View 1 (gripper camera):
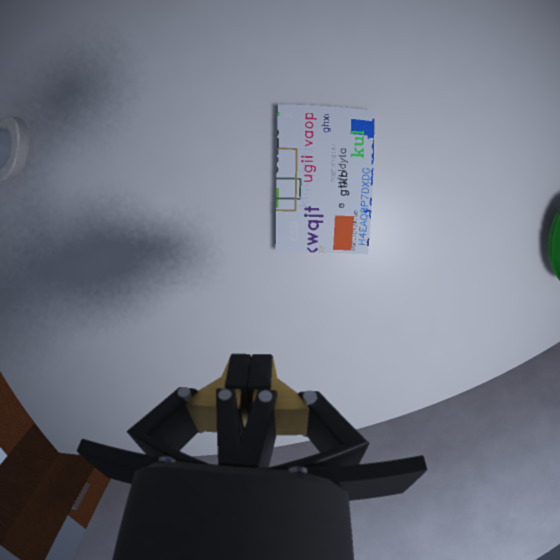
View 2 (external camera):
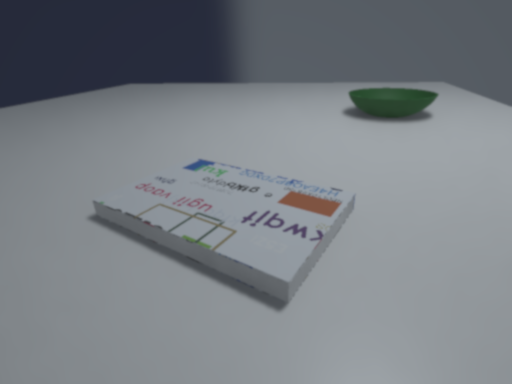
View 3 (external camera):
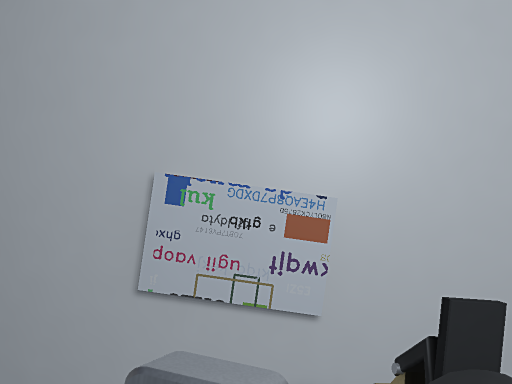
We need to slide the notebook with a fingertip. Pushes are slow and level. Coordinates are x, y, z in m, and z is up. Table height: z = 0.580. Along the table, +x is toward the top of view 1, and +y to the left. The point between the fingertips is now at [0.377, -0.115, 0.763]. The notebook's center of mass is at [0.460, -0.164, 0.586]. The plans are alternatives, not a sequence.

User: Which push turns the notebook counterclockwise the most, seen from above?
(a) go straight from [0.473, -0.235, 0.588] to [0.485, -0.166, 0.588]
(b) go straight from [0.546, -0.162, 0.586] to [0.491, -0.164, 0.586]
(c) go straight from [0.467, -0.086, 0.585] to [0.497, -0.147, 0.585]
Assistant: (a)

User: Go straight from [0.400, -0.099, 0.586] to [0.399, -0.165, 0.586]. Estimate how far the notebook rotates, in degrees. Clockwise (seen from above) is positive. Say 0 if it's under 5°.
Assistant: -30

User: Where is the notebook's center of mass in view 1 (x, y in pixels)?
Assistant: [325, 179]

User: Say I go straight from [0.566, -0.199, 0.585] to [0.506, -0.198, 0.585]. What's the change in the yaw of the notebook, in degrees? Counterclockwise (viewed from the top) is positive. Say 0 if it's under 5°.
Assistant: -9

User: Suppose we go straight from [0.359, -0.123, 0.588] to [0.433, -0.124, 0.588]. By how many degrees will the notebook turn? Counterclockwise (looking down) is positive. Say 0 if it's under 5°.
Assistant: -17

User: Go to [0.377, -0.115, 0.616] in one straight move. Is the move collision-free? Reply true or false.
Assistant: true
